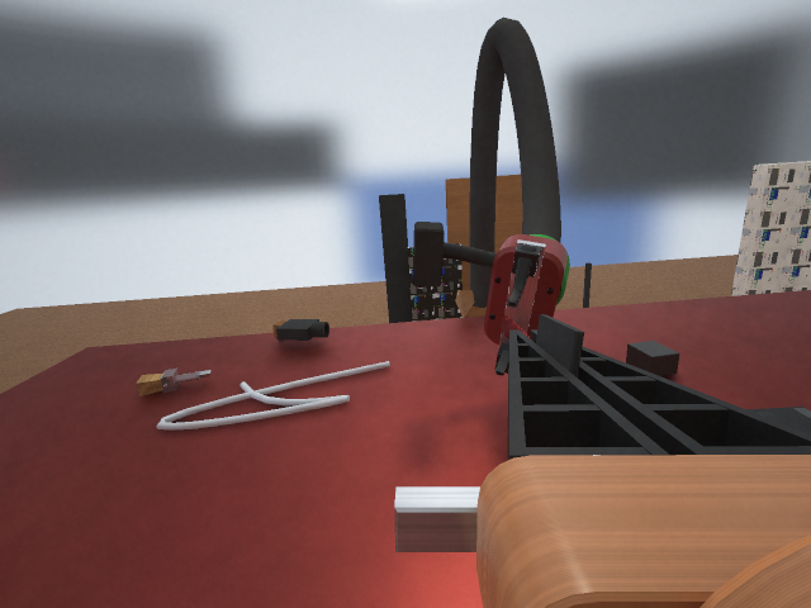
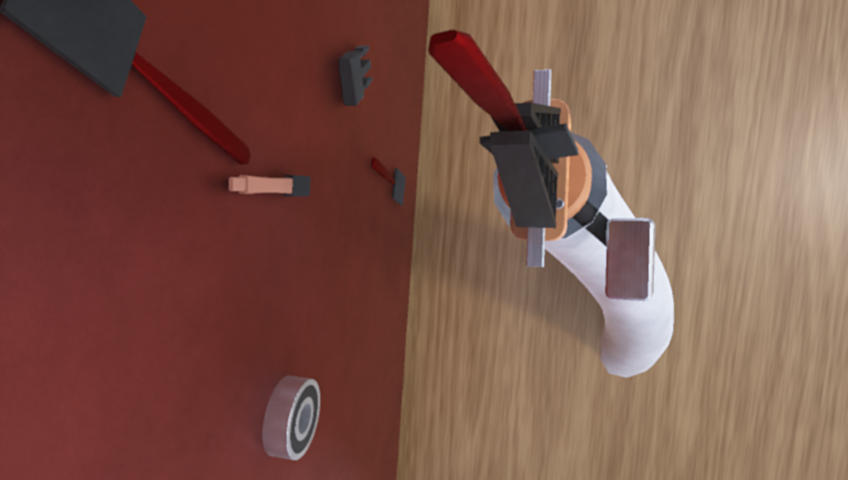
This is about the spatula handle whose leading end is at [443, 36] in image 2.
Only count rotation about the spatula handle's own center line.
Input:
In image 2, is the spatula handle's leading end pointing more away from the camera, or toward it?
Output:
Toward
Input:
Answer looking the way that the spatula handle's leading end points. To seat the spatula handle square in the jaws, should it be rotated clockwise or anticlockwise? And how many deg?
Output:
6.6° anticlockwise
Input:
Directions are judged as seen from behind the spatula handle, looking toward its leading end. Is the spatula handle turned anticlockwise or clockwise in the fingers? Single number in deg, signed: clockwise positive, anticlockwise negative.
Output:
6.6
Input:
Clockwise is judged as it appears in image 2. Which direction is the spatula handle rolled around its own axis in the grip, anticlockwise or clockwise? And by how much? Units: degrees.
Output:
6.6° anticlockwise
